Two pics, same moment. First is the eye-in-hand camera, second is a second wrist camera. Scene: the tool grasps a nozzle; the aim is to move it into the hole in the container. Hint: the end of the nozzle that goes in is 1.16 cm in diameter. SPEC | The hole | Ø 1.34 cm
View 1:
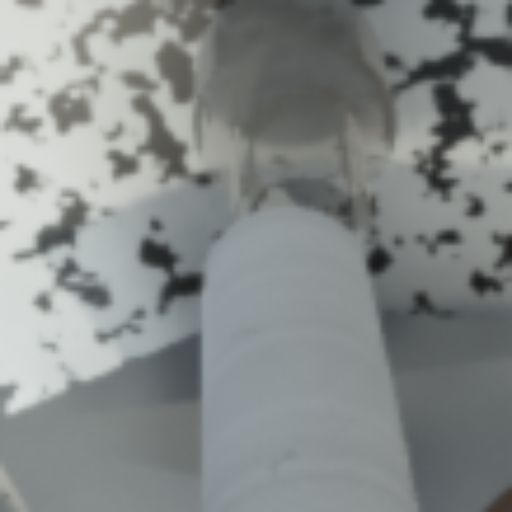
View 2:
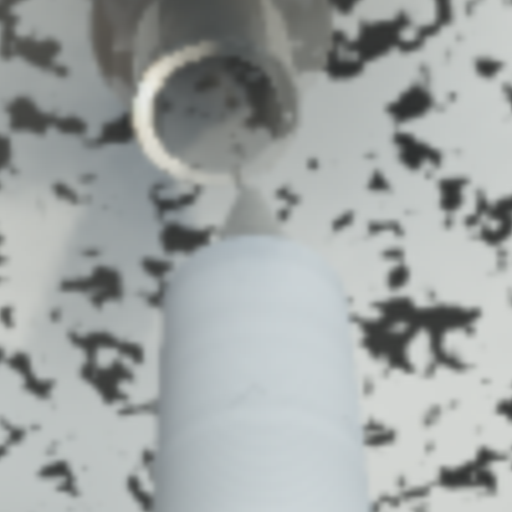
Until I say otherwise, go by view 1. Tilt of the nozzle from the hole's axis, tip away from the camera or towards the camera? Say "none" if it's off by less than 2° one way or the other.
away
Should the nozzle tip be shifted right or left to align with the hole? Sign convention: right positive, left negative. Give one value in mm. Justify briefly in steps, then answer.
Tip at (276, 196), hole at (302, 223)
Gap along the axis ≈ 4.5 mm
Pushed straight in, it lands at (275, 175)
Its miss has a component of 23.9 px left
Scale that way ≈ 8.27 px/mm
Offset = 23.9 / 8.27 = 2.9 mm
Answer: 2.9
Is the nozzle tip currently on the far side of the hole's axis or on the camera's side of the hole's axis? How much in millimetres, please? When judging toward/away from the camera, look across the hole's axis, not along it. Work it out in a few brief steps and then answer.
View 1: tip at (276, 196), hole at (302, 223)
View 2: tip at (250, 195), hole at (215, 114)
Let g be the gap along the axis, d the offset away from view 1's camera, and s the offset to the right in view 1
s ≈ -2.9 mm
In view 1 it looks -3.3 mm out along the axis: 0.57 g + 0.82 d + 0.01 s = -3.3
In view 2 it looks 8.4 mm out along the axis: 0.44 g - 0.9 d + 0.01 s = 8.4
Solving: g = 4.5 mm, d = -7.1 mm
Answer: camera's side, 7.1 mm
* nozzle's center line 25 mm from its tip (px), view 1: (289, 317)
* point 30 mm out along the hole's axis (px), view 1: (315, 391)
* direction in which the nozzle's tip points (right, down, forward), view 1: [-0.01, -0.53, 0.85]
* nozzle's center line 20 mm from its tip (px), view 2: (255, 324)
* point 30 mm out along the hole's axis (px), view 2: (225, 275)
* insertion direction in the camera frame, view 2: [0.01, -0.61, 0.79]
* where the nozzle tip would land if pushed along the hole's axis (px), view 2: (247, 174)
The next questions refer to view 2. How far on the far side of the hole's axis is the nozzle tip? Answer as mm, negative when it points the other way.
7.2
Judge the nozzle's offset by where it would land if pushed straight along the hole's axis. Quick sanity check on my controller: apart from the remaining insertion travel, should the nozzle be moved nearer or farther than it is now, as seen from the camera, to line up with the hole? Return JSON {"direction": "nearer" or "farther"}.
{"direction": "nearer"}
